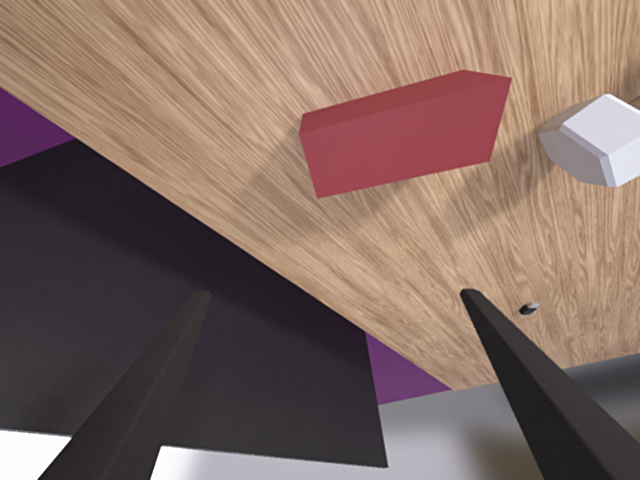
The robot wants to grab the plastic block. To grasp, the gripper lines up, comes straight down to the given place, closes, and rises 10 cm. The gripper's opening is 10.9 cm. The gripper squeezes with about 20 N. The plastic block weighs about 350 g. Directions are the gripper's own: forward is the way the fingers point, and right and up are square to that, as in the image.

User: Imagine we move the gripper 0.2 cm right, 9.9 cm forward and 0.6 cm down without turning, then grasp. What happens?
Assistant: The fingers miss it, and close on air.

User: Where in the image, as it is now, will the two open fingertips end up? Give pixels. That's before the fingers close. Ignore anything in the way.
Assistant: (260, 192) and (398, 192)
